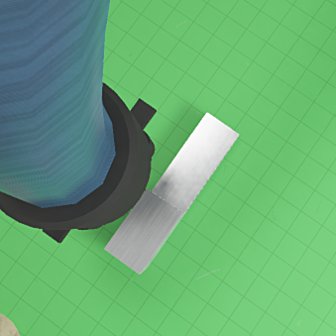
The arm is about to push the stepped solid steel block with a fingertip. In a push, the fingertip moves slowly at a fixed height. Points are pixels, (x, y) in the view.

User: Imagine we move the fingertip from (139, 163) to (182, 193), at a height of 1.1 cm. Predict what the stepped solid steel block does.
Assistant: It slides, and turns clockwise by about 25° (seen from above).
